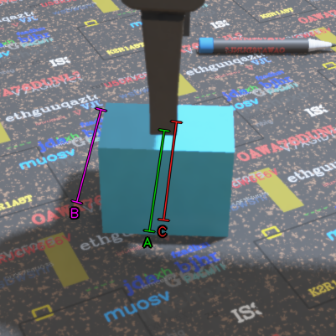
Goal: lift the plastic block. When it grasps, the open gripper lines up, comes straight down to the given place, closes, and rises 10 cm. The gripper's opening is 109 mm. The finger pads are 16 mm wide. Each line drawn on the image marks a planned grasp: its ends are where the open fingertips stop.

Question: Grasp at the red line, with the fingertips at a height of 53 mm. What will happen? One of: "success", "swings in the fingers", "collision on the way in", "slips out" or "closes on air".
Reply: success
